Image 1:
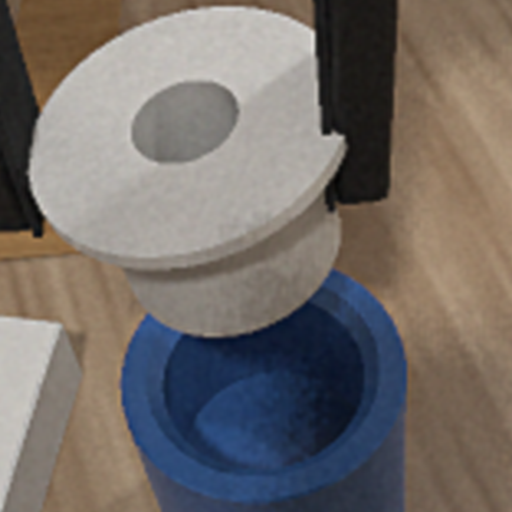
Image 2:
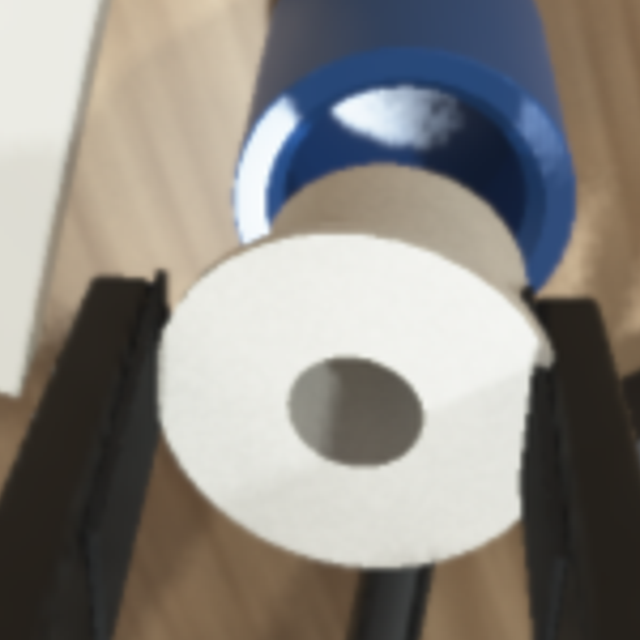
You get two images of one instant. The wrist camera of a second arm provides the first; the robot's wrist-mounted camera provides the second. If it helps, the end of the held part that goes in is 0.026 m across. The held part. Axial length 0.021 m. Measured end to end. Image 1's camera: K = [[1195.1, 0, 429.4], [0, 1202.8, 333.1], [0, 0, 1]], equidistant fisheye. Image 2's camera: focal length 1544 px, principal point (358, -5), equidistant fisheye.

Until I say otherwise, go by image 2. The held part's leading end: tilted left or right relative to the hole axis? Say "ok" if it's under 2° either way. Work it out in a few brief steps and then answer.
Leading end at (391, 284)
20 mm back along its center line: (357, 404)
If it were straight, that would be at (389, 405)
The difference has a component of 31.6 px left
At about 11.75 px/mm, that's 31.6 / 11.75 = 2.7 mm
Its rear end leans asin(2.7 / 20) = 8° that way, so its leading end points right
=> right
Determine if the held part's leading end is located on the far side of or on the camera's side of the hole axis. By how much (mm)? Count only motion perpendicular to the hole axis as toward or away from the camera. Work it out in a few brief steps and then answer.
Image 2: leading end at (391, 284), hole at (405, 207)
Image 1: leading end at (232, 243), hole at (261, 370)
Let g be the gap along the axis, d the offset away from image 2's camera, and s the offset to the right in image 2
s ≈ -1.3 mm
In image 2 it looks 7.5 mm out along the axis: 0.48 g + 0.88 d + 0.01 s = 7.5
In image 1 it looks 15.3 mm out along the axis: 0.54 g - 0.84 d - 0.07 s = 15.3
Solving: g = 22.4 mm, d = -3.7 mm
=> 3.7 mm to the camera's side
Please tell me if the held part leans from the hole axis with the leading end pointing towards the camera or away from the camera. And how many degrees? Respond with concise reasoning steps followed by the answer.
If it were straight, the held part would be seen about 31° from end-on
It's seen about 32° from end-on
Its rear end leans 32 - 31 = 1° away from the camera, so its leading end points towards the camera
=> 1° towards
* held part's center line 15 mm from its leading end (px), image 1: (199, 160)
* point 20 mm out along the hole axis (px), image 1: (246, 279)
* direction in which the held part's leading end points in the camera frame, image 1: [0.11, 0.54, 0.84]
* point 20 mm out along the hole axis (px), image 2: (404, 303)
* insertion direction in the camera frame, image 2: [0.03, -0.35, 0.93]
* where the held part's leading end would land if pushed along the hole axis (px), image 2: (394, 177)
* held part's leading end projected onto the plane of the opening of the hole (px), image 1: (250, 347)
